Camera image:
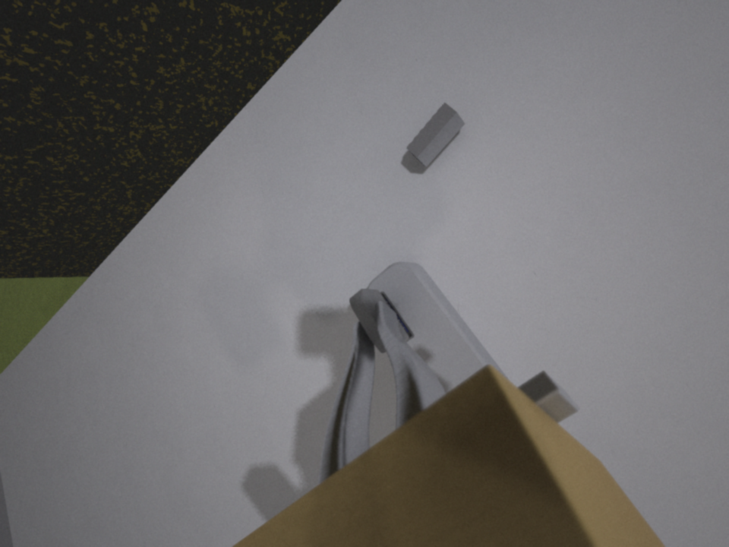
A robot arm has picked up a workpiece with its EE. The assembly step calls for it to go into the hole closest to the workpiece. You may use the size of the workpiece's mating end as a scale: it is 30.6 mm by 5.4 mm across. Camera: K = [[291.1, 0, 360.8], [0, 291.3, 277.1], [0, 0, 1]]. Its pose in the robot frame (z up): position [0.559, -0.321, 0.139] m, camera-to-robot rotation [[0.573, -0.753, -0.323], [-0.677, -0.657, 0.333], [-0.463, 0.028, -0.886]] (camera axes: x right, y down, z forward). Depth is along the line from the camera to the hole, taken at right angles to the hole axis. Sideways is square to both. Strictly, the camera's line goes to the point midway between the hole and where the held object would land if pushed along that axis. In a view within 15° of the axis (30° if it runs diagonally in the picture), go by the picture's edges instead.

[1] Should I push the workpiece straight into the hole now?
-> No. Swing the workpiece's rear end 5° toward the bottom of the picture and 2° to the far side, pivoting on its leading end. Then push it straight in.
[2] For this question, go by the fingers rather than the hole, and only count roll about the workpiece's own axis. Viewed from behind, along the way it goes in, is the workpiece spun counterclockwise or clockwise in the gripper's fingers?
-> clockwise
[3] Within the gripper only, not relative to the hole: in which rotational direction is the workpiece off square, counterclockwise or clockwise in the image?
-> Clockwise
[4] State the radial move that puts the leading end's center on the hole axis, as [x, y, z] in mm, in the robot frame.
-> [0.0, 0.0, 0.0]
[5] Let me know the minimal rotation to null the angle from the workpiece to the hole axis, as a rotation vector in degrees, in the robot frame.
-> [3, -4, 0]
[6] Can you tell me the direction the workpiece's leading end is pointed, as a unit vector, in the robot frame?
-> [-0.07, -0.06, -1.00]
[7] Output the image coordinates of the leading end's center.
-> (392, 317)
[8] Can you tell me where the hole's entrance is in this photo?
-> (393, 316)
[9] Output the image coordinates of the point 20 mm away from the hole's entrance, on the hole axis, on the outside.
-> (380, 321)
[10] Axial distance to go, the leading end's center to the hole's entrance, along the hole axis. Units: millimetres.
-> 2 mm
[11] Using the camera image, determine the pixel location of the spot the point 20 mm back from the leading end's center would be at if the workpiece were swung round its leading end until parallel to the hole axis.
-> (378, 322)
